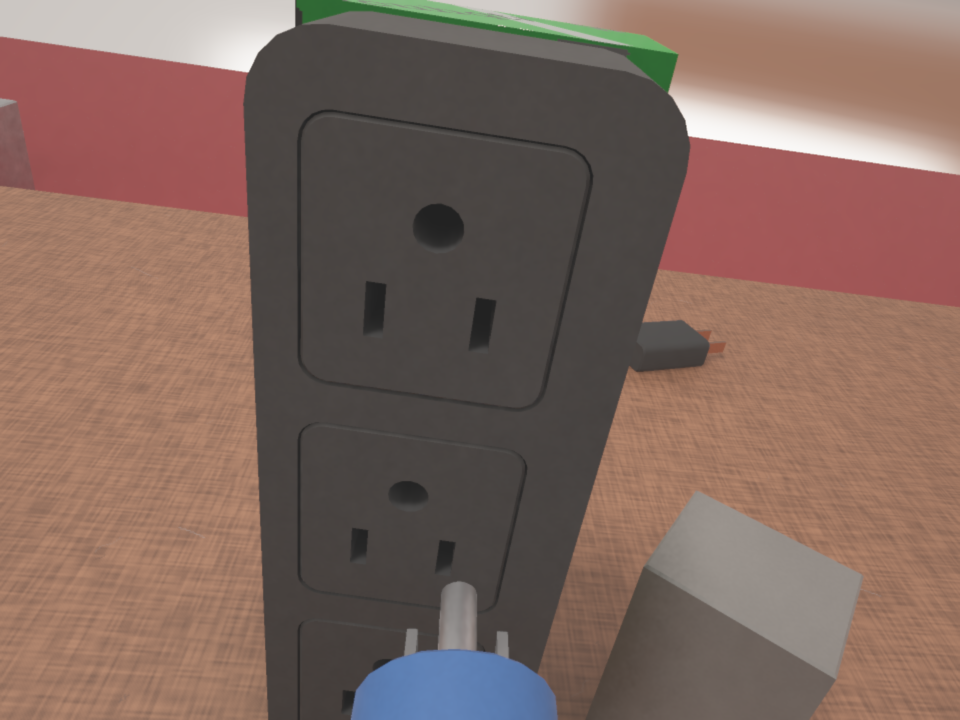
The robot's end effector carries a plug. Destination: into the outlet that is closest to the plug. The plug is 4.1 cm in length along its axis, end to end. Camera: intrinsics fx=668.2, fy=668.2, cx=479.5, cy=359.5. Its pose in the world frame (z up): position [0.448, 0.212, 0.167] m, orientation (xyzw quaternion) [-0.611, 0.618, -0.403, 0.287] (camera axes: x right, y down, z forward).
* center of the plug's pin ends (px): [457, 619]
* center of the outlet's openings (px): [404, 527]
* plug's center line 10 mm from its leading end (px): [455, 686]
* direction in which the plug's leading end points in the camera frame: [0.00, -0.52, 0.85]
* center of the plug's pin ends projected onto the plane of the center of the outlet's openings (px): [461, 577]
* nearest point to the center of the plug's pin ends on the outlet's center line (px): [396, 566]
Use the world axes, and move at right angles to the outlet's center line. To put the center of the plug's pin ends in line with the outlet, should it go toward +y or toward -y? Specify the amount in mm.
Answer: 9.2 mm +y
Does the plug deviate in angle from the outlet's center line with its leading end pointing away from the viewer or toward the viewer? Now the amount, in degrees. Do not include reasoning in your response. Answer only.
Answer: 0.5° toward
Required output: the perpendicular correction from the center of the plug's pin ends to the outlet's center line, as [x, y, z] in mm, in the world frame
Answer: [1.3, 9.2, 8.7]
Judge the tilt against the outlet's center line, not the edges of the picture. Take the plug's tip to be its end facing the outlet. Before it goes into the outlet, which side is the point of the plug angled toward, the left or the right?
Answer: It's angled toward the left.
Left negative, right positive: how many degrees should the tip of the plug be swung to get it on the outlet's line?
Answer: 3.0°
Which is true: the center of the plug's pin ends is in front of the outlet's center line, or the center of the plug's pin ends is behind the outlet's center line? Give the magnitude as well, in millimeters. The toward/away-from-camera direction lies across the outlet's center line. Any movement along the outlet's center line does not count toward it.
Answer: 8.7 mm behind
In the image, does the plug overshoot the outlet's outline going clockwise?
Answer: No.
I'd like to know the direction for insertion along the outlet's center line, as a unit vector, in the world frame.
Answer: [0.99, -0.14, 0.00]
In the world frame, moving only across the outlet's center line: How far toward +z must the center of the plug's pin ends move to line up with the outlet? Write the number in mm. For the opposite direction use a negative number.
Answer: 8.7
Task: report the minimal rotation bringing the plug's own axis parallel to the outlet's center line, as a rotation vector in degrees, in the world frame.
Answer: [0, 0, -3]
